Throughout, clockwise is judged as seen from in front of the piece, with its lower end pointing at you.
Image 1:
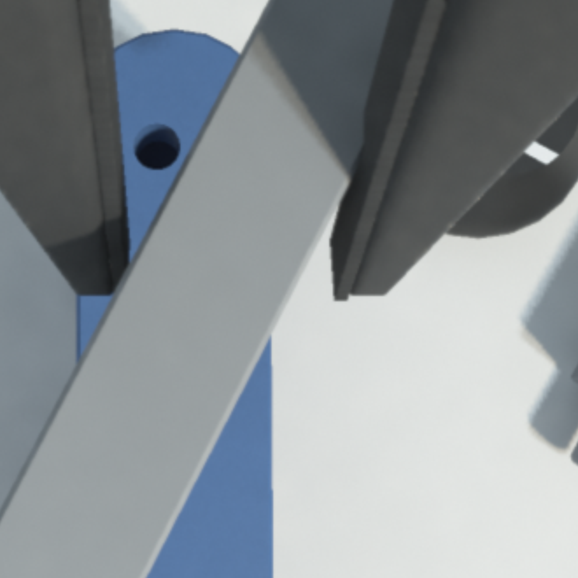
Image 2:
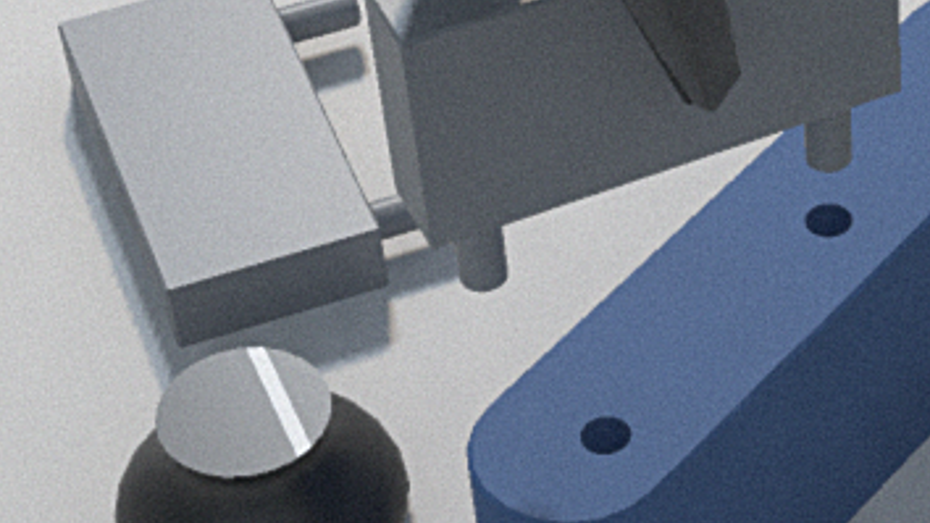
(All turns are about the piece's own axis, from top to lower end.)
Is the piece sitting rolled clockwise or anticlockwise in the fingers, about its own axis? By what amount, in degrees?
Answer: anticlockwise, 28 deg

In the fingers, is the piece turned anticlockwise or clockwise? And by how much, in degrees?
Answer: anticlockwise, 28 deg
